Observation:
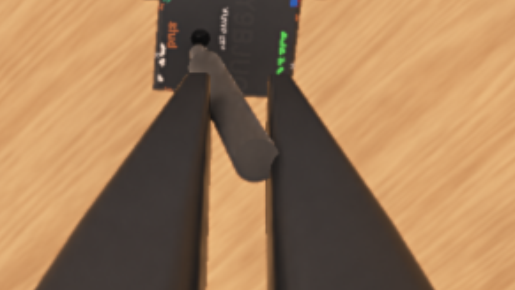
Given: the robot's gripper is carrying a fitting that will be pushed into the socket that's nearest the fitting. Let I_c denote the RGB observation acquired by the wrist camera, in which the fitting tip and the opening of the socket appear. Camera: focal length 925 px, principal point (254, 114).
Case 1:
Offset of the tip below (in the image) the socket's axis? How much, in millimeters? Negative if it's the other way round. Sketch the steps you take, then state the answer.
Tip at (198, 53), socket at (200, 38)
Gap along the axis ≈ 8.7 mm
Pushed straight in, it lands at (197, 43)
Its miss has a component of 4.7 px down in the image
Scale that way ≈ 4.9 px/mm
Offset = 4.7 / 4.9 = 1.0 mm
Answer: +1.0
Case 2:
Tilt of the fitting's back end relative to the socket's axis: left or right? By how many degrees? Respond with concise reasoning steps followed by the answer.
Tip at (198, 53)
50 mm back along its center line: (246, 142)
If it were straight, that would be at (206, 143)
The difference has a component of 39.8 px right
At about 7.17 px/mm, that's 39.8 / 7.17 = 5.6 mm
Its back end leans asin(5.6 / 50) = 6° that way, so its tip points left
Answer: right, 6 degrees
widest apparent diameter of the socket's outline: 20 px
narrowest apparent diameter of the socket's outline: 19 px
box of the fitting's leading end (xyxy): [189, 44, 207, 62]
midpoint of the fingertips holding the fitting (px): (238, 108)
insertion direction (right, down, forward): [-0.08, -0.31, 0.95]
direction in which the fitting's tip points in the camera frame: [-0.19, -0.31, 0.93]
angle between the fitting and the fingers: 30 degrees
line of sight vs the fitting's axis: 16 degrees
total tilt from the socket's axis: 6 degrees
